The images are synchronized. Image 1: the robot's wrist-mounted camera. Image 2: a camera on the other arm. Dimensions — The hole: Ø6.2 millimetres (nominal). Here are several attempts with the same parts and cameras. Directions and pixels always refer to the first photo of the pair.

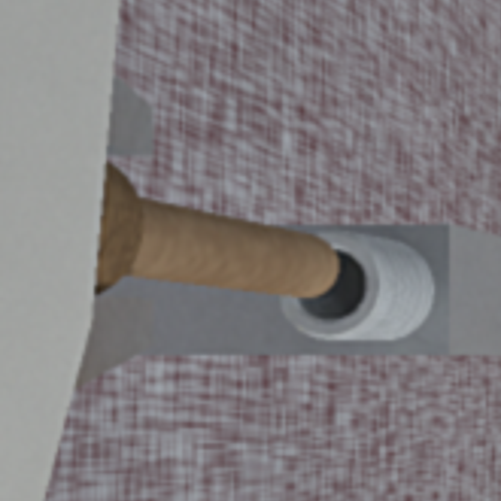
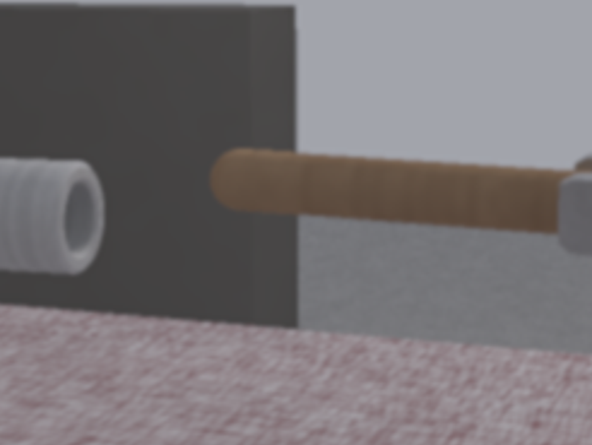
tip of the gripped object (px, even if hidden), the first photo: (318, 268)

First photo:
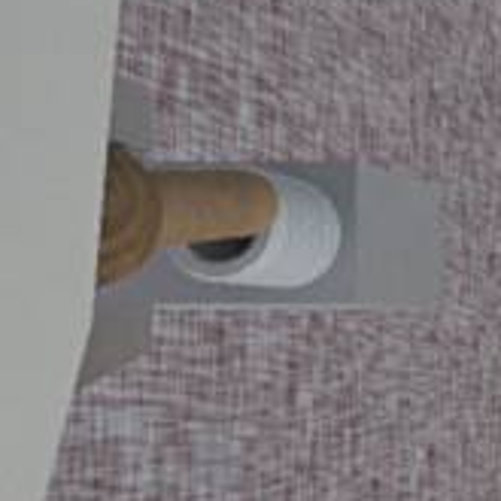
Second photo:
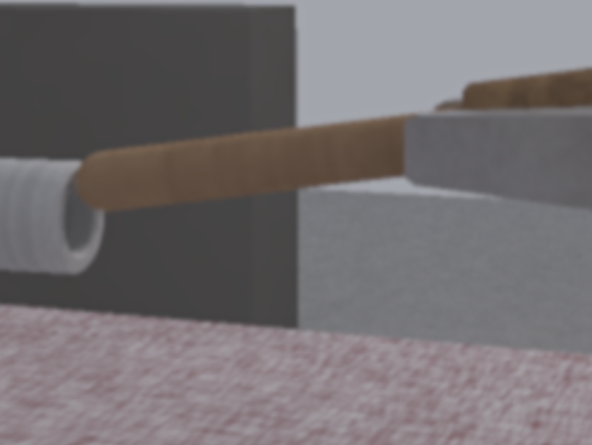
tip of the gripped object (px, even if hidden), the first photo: (253, 202)

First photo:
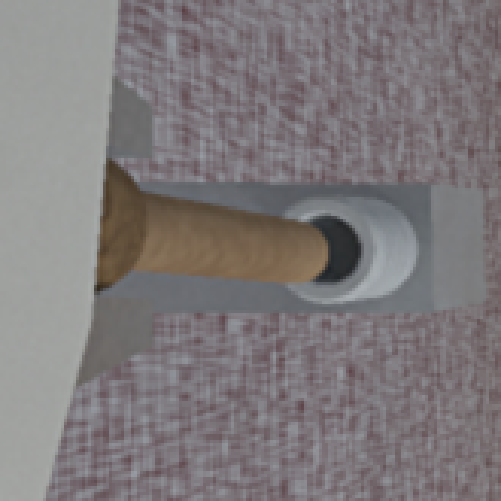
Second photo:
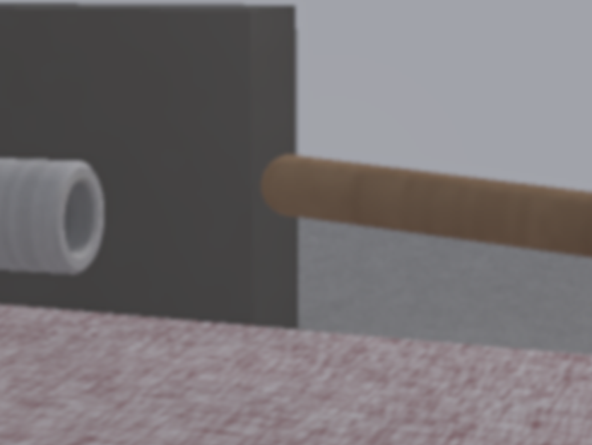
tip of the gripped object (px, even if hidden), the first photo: (306, 253)

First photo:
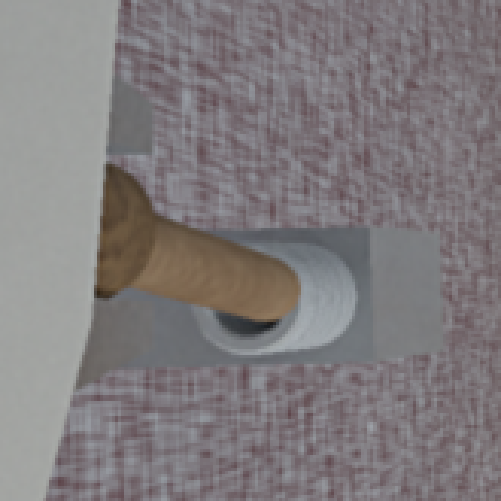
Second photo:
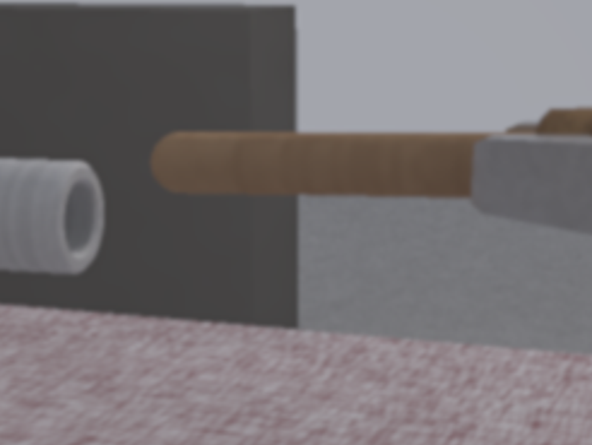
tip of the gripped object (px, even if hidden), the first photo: (276, 292)
